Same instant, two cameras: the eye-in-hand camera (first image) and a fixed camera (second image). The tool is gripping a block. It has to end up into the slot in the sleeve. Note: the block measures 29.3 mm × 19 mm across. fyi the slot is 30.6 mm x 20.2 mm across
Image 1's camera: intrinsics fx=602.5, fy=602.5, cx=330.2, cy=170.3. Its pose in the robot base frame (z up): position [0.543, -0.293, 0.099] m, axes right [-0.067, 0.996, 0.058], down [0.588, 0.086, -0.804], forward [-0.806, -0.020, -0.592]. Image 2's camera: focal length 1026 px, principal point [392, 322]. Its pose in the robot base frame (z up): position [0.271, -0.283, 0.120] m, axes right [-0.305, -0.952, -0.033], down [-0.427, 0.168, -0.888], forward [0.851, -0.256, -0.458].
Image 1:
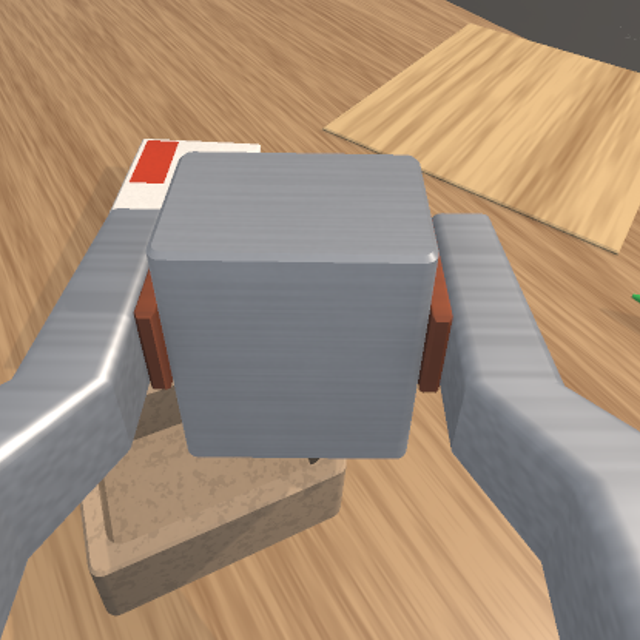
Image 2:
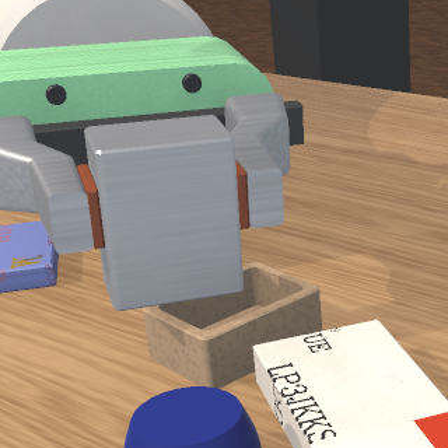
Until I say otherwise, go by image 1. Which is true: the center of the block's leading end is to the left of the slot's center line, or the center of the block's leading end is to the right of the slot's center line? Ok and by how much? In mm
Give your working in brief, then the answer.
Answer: Bottom at [299, 397], slot at [205, 435]
Gap along the axis ≈ 6.9 mm
Pushed straight in, it lands at [298, 423]
Its miss has a component of 93.9 px to the right
Scale that way ≈ 6.74 px/mm
Offset = 93.9 / 6.74 = 13.9 mm
Answer: right, 13.9 mm
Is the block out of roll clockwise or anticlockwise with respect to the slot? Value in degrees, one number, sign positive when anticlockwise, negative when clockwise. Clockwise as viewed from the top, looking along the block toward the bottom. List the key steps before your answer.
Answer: Across its bottom, its midline runs from [202, 396] to [396, 398]
Matched to the slot, that would run from [204, 434] to [384, 364]
So it's rolled about 25° clockwise
Answer: -25
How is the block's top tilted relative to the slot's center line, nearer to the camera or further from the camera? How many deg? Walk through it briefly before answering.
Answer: Bottom at [299, 397]
30 mm back along its center line: [297, 242]
If it were straight, that would be at [307, 246]
The difference has a component of 4.6 px further from the camera
At about 6.0 px/mm, that's 4.6 / 6.0 = 0.8 mm
Its top leans asin(0.8 / 30) = 2° that way, so its bottom points nearer to the camera
Answer: further, 2°
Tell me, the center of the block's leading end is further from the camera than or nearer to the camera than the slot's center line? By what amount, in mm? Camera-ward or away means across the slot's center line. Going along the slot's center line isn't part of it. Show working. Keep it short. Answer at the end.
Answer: Image 1: bottom at [299, 397], slot at [205, 435]
Image 2: bottom at [173, 285], slot at [232, 297]
Let g be the gap along the axis, d the offset away from image 1's camera, and s the offset to the right in image 1
s ≈ 13.9 mm
In image 1 it looks 2.4 mm out along the axis: 0.51 g + 0.85 d - 0.12 s = 2.4
In image 2 it looks 4.1 mm out along the axis: 0.9 g - 0.4 d - 0.14 s = 4.1
Solving: g = 7.0 mm, d = 0.6 mm
Answer: further, 0.6 mm
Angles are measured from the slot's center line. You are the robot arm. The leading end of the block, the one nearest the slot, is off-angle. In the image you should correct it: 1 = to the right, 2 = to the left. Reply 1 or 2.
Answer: 2
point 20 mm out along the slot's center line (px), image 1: [195, 351]
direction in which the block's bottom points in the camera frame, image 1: [-0.02, 0.82, 0.58]
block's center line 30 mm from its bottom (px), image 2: [161, 161]
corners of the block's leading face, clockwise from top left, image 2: [105, 279], [224, 262], [242, 292], [117, 311]
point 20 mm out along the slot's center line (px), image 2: [222, 219]
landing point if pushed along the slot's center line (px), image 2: [177, 312]
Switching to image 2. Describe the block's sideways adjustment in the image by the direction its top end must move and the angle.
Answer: Left, 2°
